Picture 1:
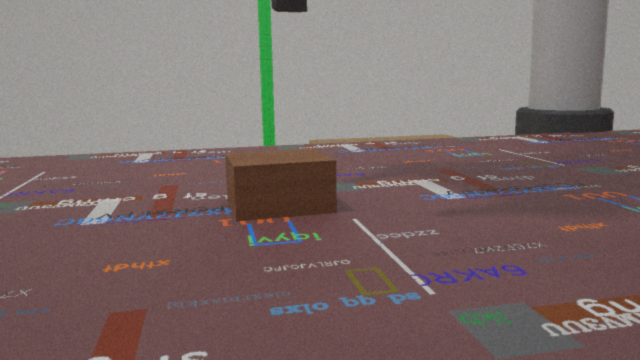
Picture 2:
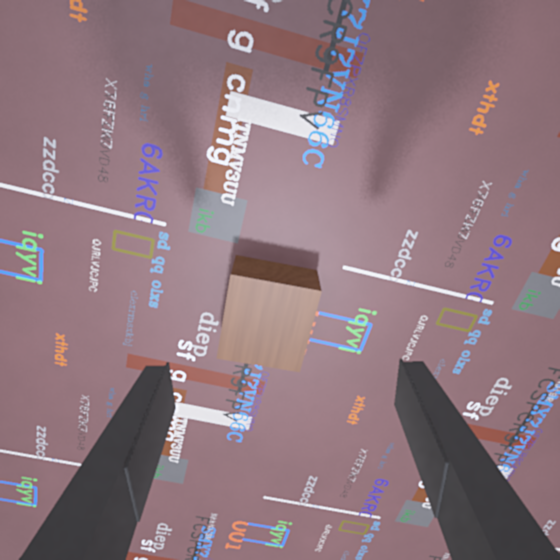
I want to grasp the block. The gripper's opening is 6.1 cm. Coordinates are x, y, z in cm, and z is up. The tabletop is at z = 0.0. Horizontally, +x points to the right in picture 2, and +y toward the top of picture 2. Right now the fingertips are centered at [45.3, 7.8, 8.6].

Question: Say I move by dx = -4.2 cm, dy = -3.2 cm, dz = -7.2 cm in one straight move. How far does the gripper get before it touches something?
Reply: About 7.9 cm

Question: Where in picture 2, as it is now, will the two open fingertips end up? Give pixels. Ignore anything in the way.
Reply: [124, 339] and [257, 337]

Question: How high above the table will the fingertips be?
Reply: 1.4 cm

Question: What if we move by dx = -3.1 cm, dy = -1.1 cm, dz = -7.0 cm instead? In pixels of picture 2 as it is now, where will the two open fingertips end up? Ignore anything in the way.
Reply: [141, 302] and [281, 300]

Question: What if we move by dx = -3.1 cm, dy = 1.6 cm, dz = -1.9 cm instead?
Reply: [79, 301] and [283, 298]

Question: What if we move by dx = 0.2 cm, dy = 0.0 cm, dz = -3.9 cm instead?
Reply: [203, 315] and [374, 312]

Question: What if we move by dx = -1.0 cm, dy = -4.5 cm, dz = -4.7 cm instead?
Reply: [185, 399] and [332, 397]

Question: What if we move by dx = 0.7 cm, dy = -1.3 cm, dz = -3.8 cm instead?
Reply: [219, 346] and [385, 344]

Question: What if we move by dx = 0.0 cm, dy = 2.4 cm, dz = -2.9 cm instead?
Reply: [186, 264] and [382, 261]

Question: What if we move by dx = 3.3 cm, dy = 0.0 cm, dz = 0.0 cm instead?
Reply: [295, 385] and [519, 381]
